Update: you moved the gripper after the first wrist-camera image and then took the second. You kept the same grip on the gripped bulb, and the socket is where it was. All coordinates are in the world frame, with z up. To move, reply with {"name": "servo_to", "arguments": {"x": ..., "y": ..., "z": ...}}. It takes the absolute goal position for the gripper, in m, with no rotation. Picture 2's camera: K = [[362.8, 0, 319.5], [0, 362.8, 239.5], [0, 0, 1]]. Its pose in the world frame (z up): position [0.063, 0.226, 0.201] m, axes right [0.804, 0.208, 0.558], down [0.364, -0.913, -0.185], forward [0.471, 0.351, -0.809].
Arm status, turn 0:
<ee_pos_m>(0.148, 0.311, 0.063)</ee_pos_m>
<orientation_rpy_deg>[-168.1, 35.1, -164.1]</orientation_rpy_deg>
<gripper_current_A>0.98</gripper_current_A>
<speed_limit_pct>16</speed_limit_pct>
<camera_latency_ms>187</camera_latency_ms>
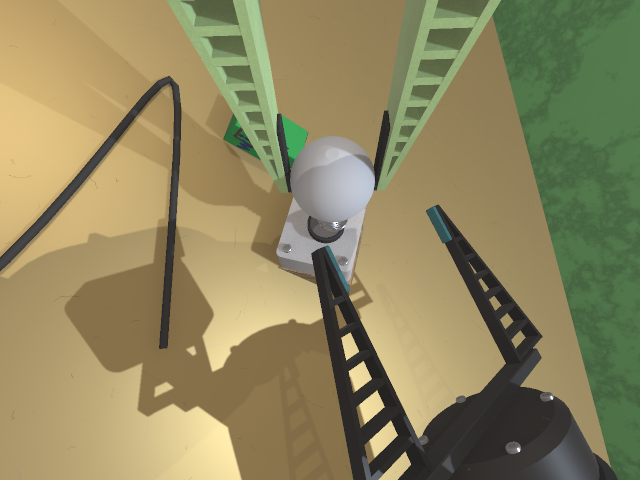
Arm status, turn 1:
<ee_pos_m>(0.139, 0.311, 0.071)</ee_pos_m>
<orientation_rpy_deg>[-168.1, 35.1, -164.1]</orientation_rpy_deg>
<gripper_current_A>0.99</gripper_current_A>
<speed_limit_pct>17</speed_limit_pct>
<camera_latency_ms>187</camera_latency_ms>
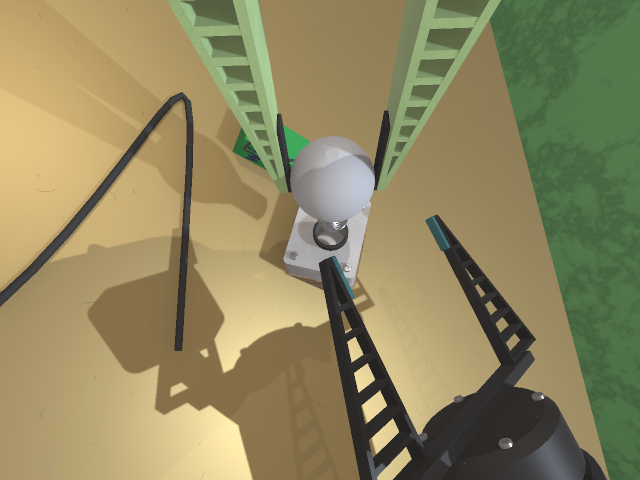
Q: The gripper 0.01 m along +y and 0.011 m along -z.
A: {"name": "servo_to", "arguments": {"x": 0.139, "y": 0.321, "z": 0.060}}
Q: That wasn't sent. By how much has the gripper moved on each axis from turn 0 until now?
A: (-0.009, 0.000, 0.008)
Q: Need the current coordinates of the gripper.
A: (0.139, 0.311, 0.071)
